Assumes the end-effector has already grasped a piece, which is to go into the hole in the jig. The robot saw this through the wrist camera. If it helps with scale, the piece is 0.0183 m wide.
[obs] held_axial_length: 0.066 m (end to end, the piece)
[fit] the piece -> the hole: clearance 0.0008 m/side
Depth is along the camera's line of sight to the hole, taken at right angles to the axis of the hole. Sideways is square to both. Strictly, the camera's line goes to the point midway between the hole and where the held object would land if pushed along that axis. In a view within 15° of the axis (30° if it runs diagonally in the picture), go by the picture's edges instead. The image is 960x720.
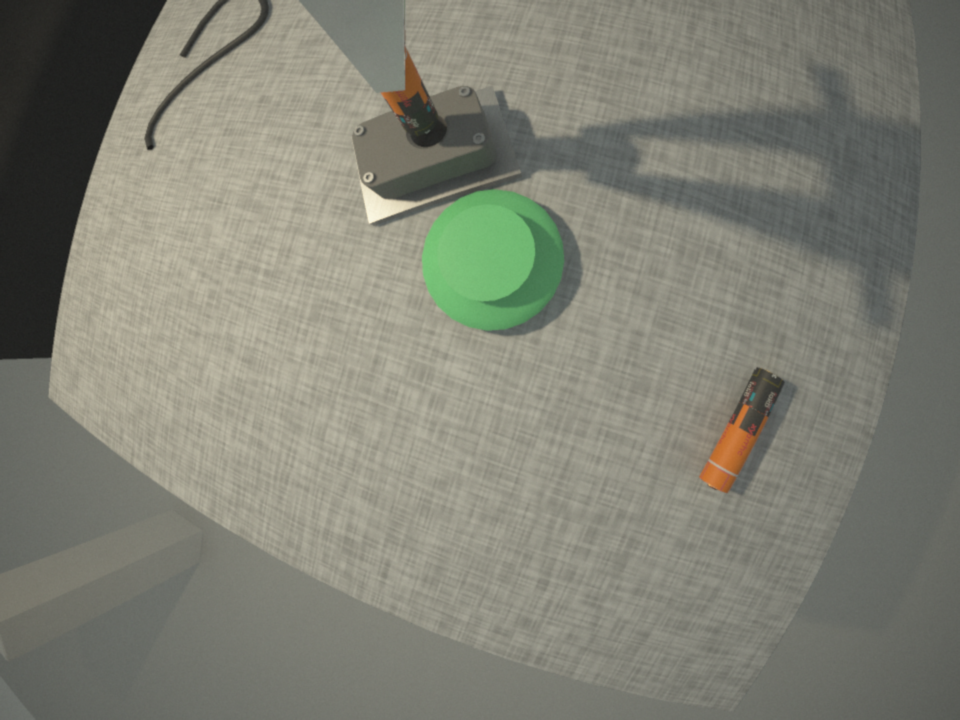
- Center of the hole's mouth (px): (427, 128)
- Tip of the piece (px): (420, 119)
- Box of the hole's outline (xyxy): [409, 112, 445, 146]
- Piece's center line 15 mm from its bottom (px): (411, 104)
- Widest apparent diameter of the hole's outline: 38 px
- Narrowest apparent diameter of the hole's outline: 32 px
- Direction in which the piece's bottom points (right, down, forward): [0.15, 0.03, 0.99]
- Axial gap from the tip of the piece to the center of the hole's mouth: 0.0140 m
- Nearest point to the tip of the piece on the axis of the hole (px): (419, 117)
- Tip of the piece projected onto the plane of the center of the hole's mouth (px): (428, 131)

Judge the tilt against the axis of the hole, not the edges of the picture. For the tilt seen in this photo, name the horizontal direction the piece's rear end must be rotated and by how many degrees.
Left, 4°

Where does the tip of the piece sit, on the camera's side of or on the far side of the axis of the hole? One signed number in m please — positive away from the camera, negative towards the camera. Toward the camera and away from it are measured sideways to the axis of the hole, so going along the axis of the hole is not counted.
-0.0016

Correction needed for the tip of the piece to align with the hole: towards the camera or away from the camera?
Away

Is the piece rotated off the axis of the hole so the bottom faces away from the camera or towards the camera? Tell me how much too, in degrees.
1° towards
